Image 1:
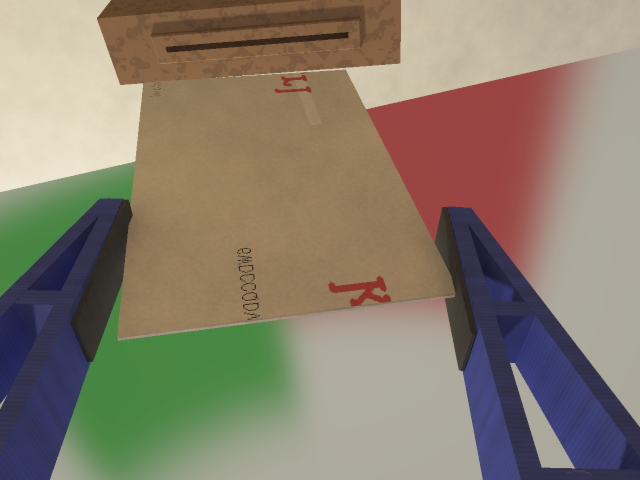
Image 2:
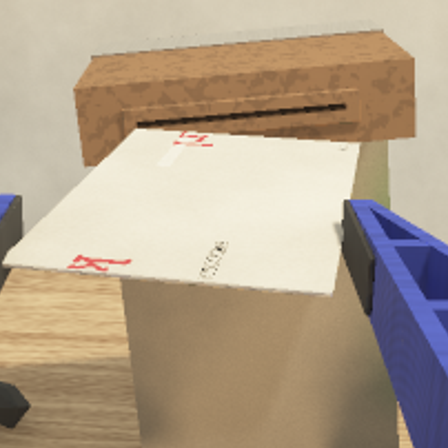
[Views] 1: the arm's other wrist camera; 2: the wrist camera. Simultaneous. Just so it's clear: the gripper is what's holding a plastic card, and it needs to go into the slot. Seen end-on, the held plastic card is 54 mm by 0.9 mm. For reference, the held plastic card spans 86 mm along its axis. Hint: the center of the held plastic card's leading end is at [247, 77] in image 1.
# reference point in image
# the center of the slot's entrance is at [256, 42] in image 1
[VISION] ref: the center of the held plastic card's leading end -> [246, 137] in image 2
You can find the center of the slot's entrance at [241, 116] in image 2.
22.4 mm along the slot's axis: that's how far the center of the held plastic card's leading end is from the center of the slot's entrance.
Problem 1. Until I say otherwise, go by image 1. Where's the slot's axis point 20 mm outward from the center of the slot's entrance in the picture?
[249, 73]
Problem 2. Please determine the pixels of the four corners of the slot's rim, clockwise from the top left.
[167, 46], [346, 32], [346, 38], [168, 52]
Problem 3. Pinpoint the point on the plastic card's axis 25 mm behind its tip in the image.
[256, 123]
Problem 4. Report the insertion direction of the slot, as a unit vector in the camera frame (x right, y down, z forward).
[0.01, -0.67, 0.74]
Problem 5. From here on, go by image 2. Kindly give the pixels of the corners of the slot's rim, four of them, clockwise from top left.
[138, 121], [344, 103], [344, 110], [139, 128]
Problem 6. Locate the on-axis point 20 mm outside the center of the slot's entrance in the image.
[244, 134]
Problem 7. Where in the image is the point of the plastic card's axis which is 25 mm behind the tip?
[228, 167]
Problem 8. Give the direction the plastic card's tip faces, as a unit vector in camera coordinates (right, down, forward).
[0.18, -0.32, 0.93]
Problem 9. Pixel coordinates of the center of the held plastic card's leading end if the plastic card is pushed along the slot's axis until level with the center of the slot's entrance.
[242, 116]
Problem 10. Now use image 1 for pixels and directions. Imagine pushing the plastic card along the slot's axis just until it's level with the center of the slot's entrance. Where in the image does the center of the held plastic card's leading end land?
[255, 42]
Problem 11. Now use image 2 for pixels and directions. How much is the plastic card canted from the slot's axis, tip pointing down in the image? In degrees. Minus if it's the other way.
-1
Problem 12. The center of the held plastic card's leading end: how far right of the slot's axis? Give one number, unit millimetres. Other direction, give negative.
+0.3
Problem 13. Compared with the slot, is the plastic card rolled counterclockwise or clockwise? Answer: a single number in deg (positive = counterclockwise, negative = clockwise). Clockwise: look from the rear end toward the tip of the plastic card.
-6
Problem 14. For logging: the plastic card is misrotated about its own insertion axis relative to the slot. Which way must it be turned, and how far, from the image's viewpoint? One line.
counterclockwise 6 degrees
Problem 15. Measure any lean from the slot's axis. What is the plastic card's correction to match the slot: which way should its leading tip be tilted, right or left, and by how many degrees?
Left, 11 degrees
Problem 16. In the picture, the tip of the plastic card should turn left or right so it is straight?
left
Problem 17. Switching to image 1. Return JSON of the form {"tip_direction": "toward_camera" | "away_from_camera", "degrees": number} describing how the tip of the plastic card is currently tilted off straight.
{"tip_direction": "away_from_camera", "degrees": 5}
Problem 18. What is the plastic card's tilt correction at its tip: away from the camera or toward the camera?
The tip needs 5° toward the camera.
